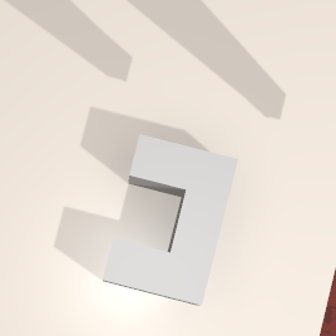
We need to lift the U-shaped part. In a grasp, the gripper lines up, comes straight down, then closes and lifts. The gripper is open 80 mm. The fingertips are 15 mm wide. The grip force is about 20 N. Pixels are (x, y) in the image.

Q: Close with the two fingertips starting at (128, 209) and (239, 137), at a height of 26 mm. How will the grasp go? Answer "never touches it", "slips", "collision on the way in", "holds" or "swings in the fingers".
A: holds
